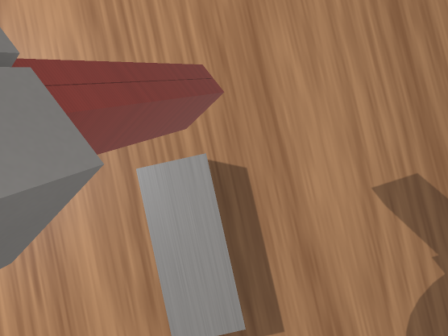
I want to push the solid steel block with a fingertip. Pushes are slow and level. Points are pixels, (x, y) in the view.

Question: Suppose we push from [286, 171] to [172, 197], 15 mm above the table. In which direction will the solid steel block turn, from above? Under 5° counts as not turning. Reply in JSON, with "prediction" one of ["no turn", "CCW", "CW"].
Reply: {"prediction": "CCW"}

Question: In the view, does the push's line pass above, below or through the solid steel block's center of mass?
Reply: Above it

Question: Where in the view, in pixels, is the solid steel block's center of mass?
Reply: [191, 245]

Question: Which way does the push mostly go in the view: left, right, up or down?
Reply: left
